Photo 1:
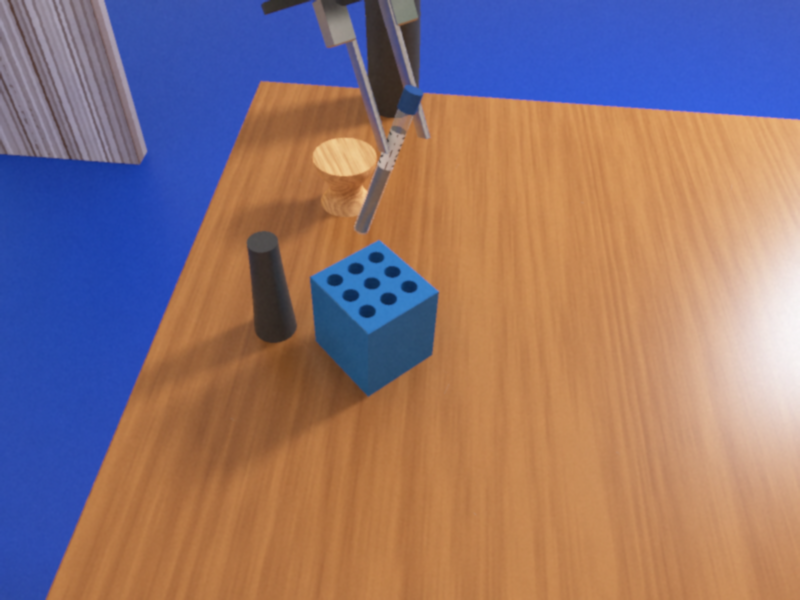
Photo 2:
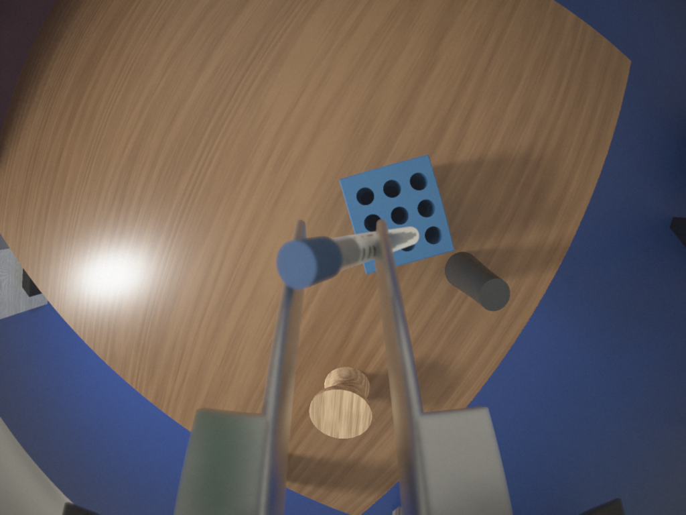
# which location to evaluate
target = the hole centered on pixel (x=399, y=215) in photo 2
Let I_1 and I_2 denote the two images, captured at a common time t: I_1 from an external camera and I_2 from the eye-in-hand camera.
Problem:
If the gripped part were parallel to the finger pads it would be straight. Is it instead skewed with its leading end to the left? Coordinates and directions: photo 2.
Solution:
No
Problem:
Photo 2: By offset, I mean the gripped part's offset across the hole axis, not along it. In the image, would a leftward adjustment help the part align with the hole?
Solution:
Yes
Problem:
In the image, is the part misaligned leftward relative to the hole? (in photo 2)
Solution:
No
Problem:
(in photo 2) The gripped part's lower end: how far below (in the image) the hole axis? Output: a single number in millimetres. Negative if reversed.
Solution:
10.5
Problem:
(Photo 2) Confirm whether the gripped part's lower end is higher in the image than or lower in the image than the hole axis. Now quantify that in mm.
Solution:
10.5 mm lower
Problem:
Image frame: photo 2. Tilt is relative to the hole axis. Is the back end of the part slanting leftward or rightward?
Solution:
It slants leftward.
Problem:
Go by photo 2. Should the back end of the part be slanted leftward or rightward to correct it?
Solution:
It should be slanted rightward.
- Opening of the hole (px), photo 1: [371, 283]
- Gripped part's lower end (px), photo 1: [360, 230]
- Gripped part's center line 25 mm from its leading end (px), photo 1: [372, 200]
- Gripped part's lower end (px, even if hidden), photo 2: [410, 235]
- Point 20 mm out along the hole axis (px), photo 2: [401, 215]
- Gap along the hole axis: 43.5 mm
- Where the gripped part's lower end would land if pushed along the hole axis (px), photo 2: [405, 231]
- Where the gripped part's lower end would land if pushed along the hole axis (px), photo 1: [361, 275]
